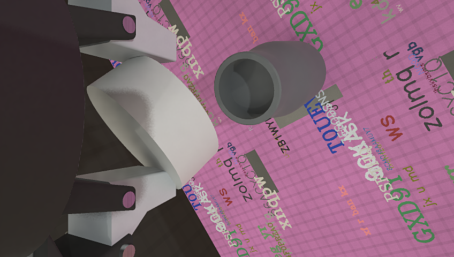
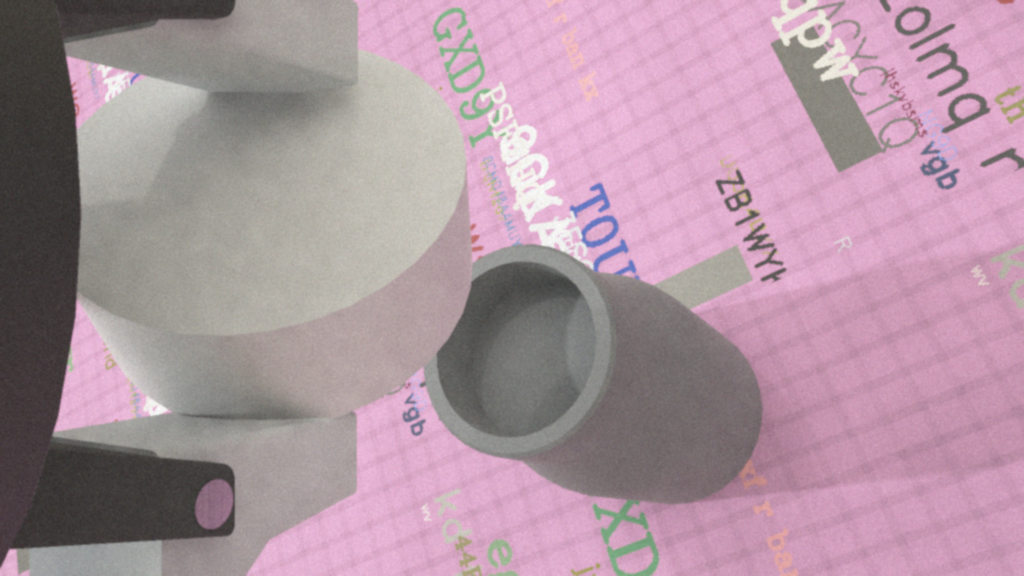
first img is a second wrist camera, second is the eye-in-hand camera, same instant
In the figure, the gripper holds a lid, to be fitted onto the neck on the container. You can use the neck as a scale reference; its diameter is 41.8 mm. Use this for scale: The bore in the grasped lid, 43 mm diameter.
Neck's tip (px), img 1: (245, 89)
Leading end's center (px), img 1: (172, 108)
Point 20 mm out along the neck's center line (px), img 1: (228, 95)
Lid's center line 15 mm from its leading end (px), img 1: (142, 134)
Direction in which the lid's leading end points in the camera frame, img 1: [0.65, -0.63, 0.42]
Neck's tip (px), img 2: (512, 347)
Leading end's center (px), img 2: (291, 271)
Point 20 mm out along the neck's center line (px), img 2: (460, 326)
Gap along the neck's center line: 64 mm
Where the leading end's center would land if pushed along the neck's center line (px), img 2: (514, 356)
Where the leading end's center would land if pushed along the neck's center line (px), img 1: (243, 86)
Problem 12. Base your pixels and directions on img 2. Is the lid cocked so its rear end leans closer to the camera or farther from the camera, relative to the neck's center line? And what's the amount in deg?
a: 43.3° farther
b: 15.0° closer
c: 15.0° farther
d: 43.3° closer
b
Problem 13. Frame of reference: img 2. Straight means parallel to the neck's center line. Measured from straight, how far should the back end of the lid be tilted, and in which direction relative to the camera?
15.0°, away from the camera
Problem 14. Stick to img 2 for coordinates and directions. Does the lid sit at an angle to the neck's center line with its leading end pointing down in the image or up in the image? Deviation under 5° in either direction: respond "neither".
Down
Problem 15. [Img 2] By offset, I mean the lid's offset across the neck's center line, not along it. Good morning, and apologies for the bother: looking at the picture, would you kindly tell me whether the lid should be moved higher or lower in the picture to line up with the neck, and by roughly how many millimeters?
Higher, by 2 mm
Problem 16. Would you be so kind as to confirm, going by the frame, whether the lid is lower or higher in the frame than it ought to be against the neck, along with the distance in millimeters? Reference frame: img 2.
Lower, 2 mm
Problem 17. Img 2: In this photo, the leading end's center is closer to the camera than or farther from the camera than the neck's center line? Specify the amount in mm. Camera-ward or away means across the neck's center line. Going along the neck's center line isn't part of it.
Closer, 1 mm
